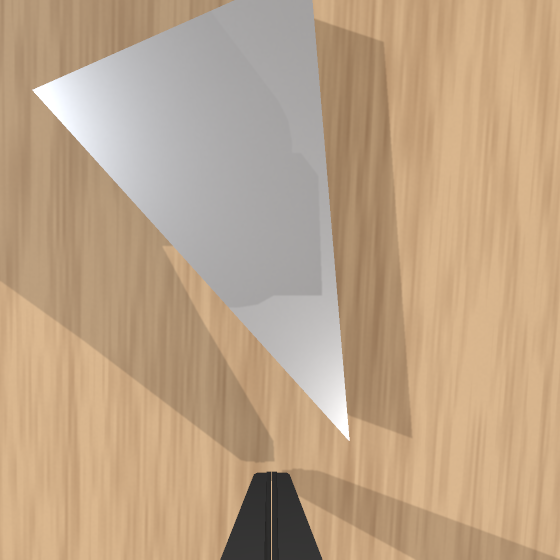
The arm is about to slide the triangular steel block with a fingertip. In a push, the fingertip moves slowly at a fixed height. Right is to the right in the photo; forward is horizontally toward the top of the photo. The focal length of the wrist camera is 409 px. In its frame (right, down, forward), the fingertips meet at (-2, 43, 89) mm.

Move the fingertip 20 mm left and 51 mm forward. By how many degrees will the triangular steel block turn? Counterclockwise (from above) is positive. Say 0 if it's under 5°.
0
